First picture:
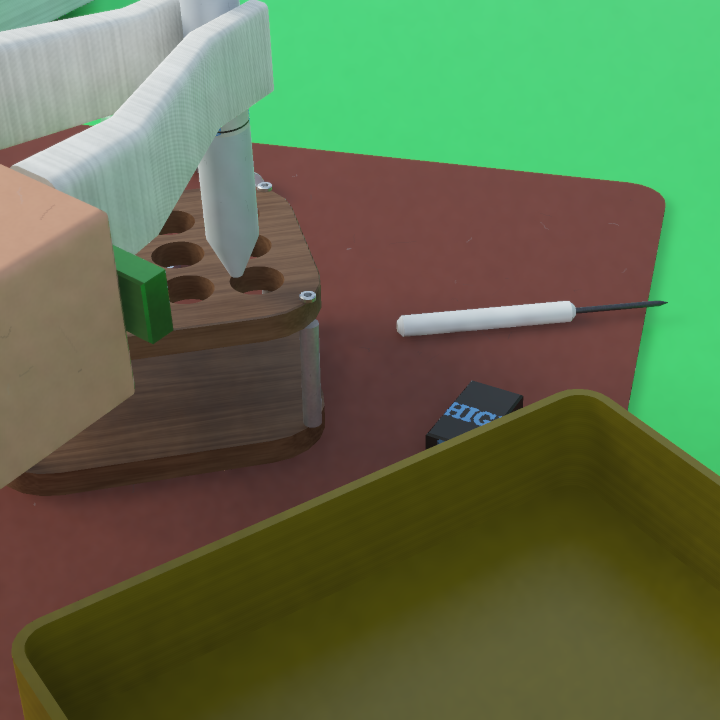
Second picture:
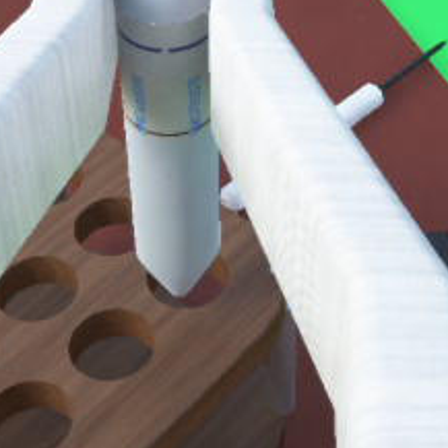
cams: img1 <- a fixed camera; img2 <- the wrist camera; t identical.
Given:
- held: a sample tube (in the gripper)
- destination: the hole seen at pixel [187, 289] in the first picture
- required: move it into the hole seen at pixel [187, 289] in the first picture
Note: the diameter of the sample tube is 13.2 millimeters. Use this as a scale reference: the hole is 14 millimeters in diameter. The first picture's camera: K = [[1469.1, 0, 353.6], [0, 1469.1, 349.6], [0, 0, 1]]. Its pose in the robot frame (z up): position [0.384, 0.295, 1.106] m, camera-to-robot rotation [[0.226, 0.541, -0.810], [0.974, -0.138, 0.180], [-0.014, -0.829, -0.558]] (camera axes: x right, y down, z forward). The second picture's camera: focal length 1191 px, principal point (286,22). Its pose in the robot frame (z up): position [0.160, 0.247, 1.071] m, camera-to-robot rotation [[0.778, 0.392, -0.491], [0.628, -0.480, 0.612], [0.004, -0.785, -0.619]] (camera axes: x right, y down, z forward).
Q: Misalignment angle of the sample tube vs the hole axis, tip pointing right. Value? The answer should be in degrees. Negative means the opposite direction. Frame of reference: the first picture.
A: +1
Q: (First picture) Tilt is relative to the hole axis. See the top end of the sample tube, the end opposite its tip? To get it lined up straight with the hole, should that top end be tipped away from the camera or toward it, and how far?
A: Away from the camera, 4 degrees.
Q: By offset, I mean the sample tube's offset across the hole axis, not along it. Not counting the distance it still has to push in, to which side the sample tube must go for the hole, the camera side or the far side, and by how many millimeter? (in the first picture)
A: To the far side, 2.4 mm.
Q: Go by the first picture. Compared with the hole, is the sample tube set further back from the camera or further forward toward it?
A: Further forward
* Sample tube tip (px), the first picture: (236,273)
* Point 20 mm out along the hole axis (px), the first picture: (180,220)
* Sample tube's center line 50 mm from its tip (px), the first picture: (219,95)
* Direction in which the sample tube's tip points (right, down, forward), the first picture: [0.03, 0.79, 0.61]
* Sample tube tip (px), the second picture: (179,288)
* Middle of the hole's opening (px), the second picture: (112,343)
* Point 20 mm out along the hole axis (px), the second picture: (100,262)
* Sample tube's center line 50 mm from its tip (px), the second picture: (169,69)
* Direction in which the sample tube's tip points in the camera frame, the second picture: [-0.03, 0.74, 0.67]
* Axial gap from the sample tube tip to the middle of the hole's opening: 4.9 mm
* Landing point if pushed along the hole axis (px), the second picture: (181,307)
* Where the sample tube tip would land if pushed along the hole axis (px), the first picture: (237,290)
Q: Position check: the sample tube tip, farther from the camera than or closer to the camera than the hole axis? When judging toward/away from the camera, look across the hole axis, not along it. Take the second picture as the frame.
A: Farther
